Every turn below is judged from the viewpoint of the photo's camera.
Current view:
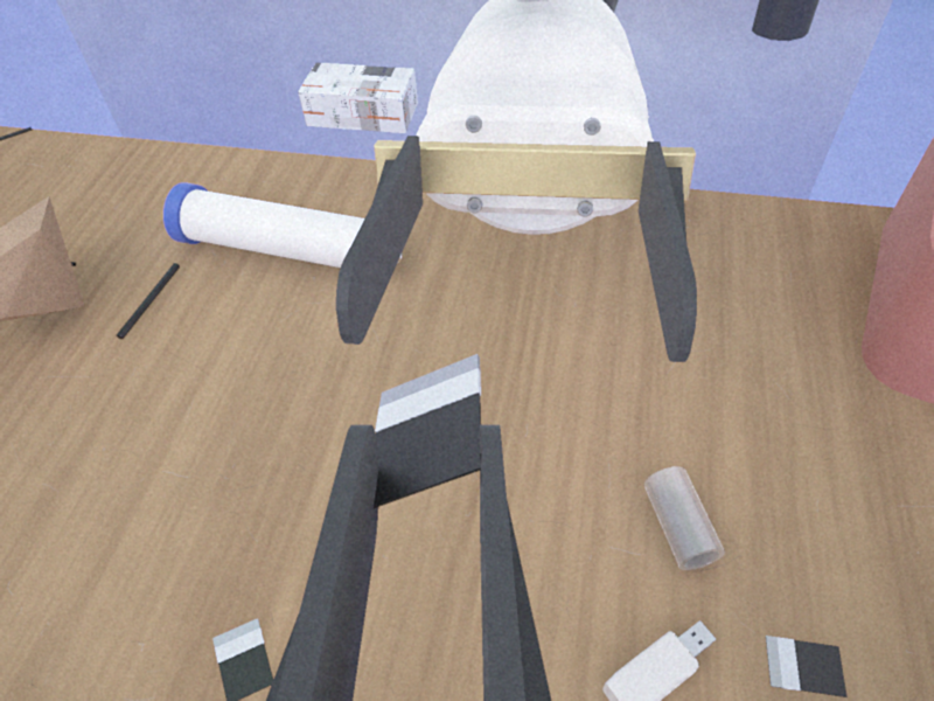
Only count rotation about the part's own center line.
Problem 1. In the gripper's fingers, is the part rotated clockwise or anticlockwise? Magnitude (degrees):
anticlockwise, 26°
